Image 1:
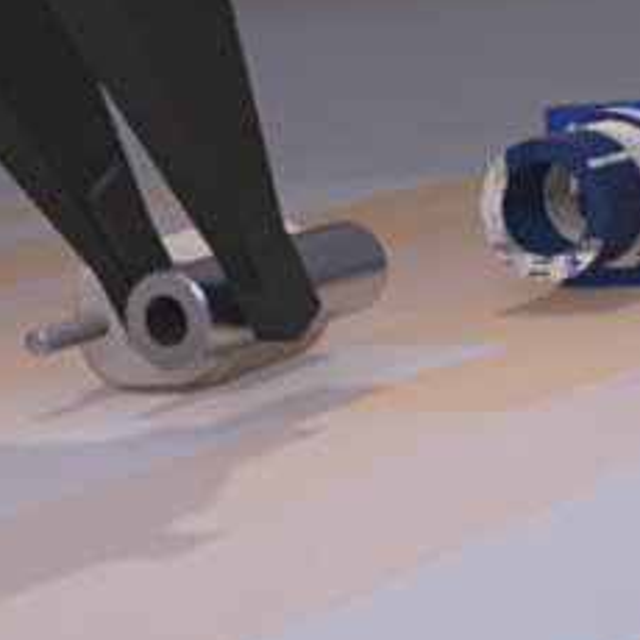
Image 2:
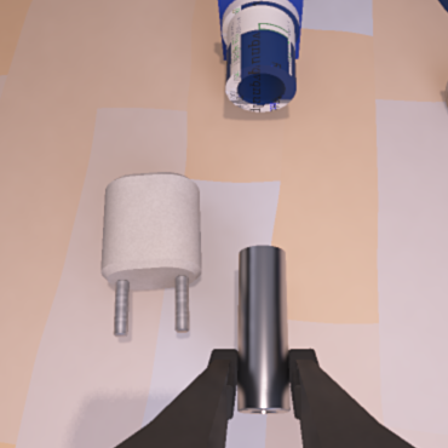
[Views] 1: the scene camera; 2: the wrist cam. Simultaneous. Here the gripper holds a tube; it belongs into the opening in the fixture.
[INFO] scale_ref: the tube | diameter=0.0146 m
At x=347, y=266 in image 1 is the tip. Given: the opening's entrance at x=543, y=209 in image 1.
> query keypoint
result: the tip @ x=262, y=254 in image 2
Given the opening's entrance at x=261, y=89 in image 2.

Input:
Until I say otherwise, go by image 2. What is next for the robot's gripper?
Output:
It's lined up and straight, so push it straight in.

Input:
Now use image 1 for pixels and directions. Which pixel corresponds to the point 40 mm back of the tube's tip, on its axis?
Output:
x=194, y=312

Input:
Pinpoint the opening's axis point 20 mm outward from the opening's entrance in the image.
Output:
x=487, y=226

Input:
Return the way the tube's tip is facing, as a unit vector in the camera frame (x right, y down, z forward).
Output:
[0.45, -0.09, 0.89]

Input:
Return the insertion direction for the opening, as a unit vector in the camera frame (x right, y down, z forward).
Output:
[0.45, -0.09, 0.89]

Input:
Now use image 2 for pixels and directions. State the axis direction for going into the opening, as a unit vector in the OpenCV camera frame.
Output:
[0.00, -0.91, 0.41]

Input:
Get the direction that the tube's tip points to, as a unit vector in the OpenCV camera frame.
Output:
[0.00, -0.92, 0.40]

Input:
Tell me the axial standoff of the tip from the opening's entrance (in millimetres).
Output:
63.7 mm

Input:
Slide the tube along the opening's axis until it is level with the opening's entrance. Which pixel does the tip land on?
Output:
x=261, y=89

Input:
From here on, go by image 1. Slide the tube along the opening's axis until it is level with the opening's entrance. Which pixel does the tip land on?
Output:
x=543, y=209
